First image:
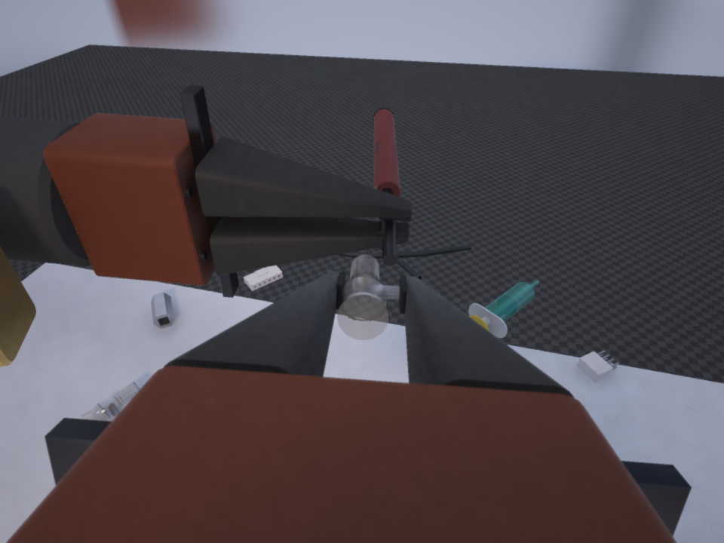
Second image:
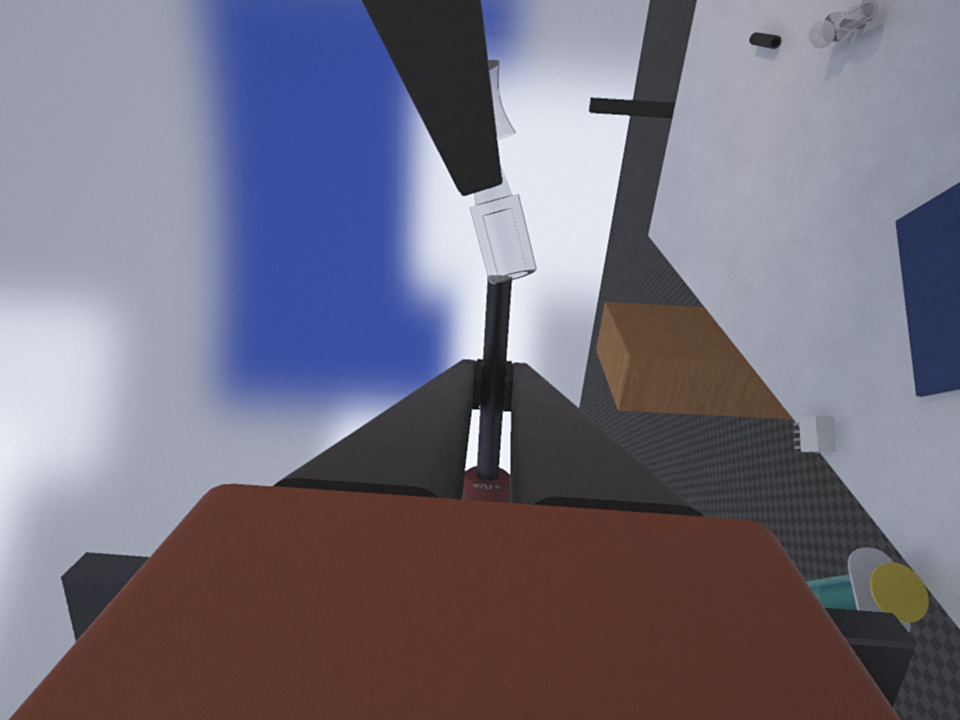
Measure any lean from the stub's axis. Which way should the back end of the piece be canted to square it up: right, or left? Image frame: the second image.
It should be canted right.

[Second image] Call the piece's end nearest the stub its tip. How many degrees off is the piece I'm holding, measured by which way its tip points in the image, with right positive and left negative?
18°

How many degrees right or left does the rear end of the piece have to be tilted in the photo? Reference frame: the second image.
18° right.

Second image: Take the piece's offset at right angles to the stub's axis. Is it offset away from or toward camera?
Toward

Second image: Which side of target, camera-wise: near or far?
Near.

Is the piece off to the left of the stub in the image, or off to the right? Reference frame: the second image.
It's off to the right.

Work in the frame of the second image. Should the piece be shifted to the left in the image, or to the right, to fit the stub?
It should be shifted to the left.
